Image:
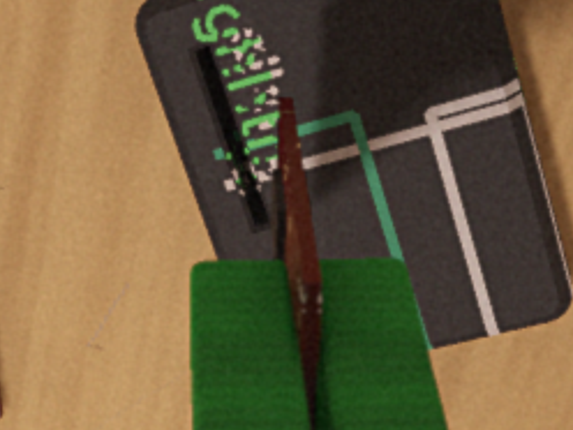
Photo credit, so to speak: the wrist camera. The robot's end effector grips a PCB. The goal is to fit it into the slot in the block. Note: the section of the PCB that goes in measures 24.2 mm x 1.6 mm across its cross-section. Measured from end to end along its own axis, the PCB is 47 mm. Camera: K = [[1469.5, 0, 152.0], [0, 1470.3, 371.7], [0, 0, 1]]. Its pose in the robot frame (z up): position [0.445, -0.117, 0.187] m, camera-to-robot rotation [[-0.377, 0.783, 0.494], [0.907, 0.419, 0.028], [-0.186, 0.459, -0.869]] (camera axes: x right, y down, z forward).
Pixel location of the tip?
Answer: (282, 194)
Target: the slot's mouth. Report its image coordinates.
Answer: (232, 140)
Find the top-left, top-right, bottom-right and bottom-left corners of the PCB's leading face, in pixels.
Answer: (278, 96), (292, 96), (285, 286), (272, 286)
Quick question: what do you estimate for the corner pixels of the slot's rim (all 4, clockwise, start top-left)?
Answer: (193, 51), (208, 47), (269, 224), (254, 228)
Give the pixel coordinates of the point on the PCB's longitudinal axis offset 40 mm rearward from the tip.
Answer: (302, 361)
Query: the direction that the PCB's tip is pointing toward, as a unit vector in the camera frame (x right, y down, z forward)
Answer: [0.03, -0.50, 0.86]
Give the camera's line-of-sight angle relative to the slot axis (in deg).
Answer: 20°
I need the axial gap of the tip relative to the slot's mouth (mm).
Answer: 15.1 mm
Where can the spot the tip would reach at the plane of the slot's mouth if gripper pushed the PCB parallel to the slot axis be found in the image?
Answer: (295, 152)
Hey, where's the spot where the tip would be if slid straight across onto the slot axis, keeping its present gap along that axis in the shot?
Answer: (214, 181)
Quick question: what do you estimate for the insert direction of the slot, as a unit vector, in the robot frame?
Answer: [0.00, 0.00, -1.00]
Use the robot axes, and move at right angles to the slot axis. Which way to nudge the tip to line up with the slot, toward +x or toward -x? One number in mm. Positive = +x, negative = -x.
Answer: 2.1
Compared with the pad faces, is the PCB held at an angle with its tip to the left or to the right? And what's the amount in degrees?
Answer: Right, 1°
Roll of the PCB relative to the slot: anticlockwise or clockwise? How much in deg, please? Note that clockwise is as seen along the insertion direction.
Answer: Clockwise, 20°
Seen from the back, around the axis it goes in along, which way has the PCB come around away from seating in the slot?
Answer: Clockwise
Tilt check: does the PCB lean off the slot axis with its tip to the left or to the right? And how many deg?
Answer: Left, 9°
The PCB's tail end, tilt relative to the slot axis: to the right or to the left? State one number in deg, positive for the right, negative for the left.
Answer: 9
